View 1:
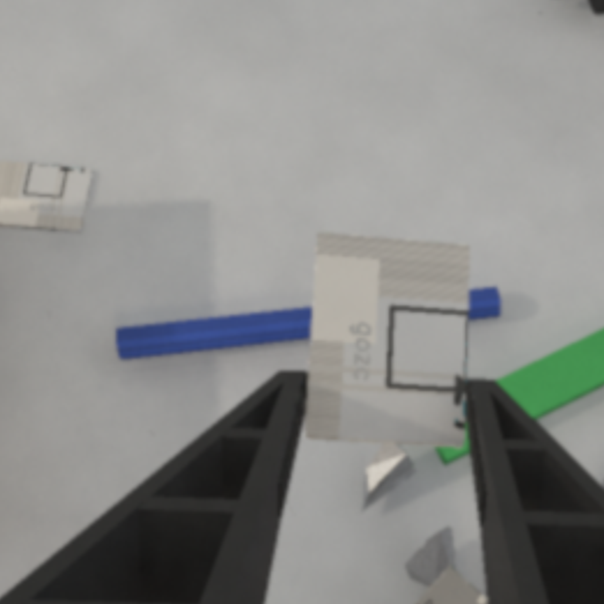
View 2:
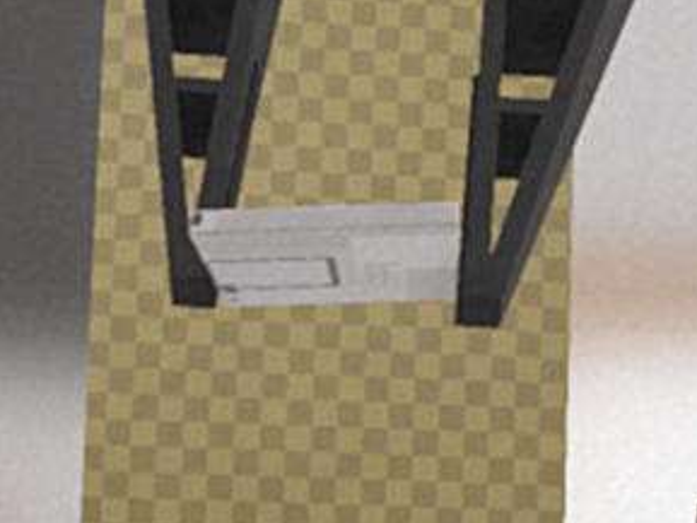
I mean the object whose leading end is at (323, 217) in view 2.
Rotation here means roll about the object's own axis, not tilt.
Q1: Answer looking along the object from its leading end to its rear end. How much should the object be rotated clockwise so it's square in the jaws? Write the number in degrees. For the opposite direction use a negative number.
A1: 6.1
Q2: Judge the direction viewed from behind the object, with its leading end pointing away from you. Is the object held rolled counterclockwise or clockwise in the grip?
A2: clockwise
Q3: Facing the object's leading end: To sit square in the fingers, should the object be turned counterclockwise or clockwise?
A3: clockwise
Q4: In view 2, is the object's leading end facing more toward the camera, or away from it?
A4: toward
